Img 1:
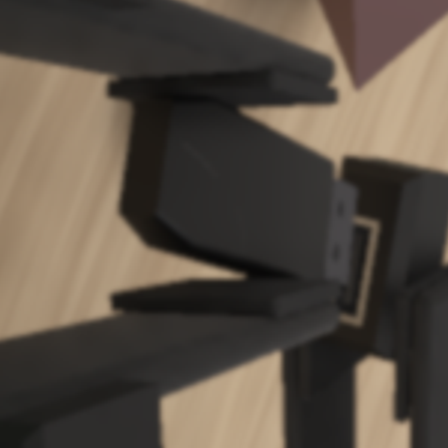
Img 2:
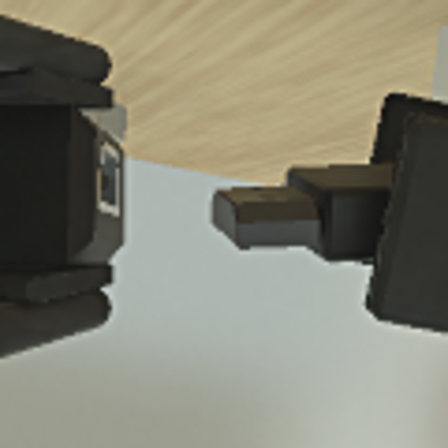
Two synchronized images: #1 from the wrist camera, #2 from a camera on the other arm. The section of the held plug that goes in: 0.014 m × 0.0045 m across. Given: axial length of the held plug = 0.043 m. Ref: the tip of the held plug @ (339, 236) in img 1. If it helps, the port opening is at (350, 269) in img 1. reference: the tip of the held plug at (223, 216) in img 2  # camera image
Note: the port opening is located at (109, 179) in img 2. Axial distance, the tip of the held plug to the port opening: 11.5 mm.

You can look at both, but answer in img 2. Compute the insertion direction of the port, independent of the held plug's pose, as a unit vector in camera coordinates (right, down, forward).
[-1.00, -0.01, -0.04]
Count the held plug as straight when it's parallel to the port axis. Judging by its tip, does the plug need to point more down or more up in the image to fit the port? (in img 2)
up
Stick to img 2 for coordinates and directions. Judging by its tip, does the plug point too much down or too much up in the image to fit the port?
down
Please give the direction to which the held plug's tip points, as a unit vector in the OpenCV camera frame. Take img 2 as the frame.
[-0.96, 0.04, -0.26]
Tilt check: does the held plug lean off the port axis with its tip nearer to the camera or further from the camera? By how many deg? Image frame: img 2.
Nearer, 13.2 deg
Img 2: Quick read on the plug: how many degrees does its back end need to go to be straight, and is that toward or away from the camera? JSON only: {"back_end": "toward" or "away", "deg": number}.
{"back_end": "toward", "deg": 13.2}
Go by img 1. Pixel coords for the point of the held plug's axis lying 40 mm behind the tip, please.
(162, 164)
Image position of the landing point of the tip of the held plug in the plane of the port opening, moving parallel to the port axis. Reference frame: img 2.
(116, 214)
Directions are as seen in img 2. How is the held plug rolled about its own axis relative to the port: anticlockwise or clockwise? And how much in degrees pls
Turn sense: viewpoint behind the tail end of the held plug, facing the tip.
Anticlockwise, 12.3 deg
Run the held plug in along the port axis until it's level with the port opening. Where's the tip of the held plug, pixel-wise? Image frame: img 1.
(376, 233)
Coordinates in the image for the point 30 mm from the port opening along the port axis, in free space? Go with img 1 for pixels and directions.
(239, 284)
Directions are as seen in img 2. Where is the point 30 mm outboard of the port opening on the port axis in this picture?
(402, 183)
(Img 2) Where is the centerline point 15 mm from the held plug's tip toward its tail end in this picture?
(357, 210)
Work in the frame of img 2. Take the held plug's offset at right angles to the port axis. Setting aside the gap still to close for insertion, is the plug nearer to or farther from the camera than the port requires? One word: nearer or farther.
farther
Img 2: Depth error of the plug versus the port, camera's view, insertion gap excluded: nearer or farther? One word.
farther
